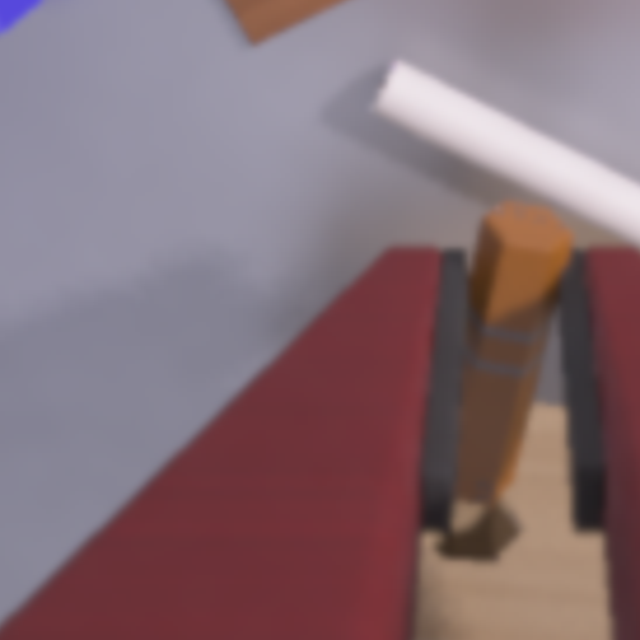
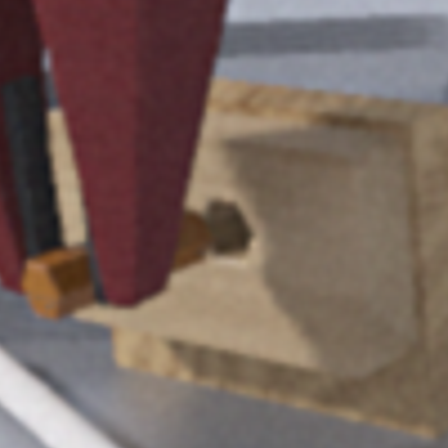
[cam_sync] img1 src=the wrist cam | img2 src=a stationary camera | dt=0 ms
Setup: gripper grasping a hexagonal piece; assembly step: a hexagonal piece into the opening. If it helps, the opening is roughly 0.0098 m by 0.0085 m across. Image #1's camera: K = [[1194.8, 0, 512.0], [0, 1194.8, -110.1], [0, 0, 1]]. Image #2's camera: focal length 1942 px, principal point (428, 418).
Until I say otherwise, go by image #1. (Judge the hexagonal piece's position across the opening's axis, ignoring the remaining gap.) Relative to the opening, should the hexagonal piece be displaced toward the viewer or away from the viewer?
Away from the viewer
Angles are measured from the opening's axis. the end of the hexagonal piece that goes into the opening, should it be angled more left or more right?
right
